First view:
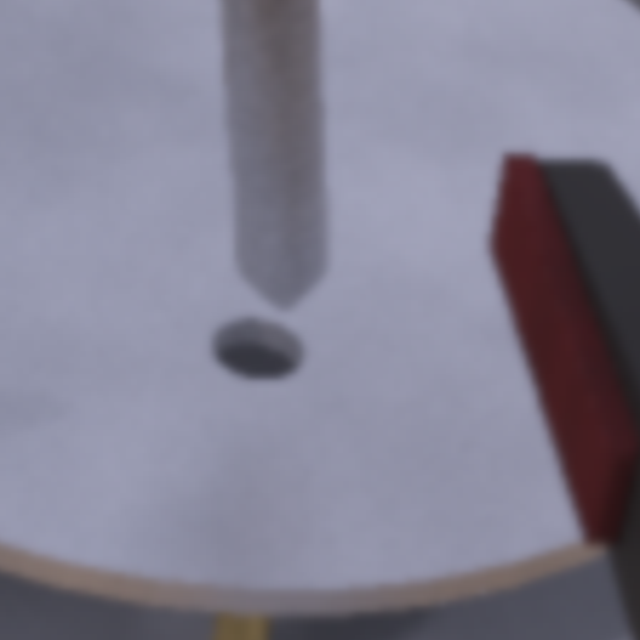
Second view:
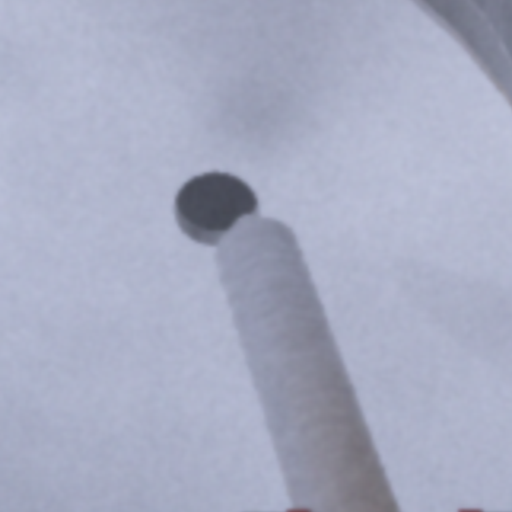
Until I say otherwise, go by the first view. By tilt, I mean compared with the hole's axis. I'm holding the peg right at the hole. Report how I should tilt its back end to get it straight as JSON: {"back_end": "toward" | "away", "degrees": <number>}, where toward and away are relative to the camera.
{"back_end": "away", "degrees": 7.2}
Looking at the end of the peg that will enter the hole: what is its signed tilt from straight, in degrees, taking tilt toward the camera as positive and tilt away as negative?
-7.2°
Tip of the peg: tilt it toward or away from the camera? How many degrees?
Toward, 7.2°
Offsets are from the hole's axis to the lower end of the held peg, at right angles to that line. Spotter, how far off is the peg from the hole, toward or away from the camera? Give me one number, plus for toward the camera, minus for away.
+5 mm
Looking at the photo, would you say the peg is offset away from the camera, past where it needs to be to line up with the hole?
No
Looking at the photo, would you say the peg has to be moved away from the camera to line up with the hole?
Yes
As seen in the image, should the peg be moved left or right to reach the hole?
Left
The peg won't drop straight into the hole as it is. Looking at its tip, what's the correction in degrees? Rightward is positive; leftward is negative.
-7.8°
